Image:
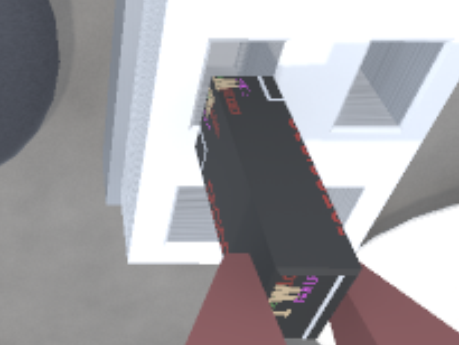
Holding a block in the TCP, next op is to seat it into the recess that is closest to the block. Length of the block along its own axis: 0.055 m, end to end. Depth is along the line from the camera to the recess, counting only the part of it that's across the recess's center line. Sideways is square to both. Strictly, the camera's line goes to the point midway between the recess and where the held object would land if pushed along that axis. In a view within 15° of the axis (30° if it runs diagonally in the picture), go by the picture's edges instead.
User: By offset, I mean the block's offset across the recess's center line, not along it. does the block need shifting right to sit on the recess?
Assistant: yes
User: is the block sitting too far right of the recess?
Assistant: no
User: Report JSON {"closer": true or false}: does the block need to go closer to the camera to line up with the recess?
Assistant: {"closer": true}
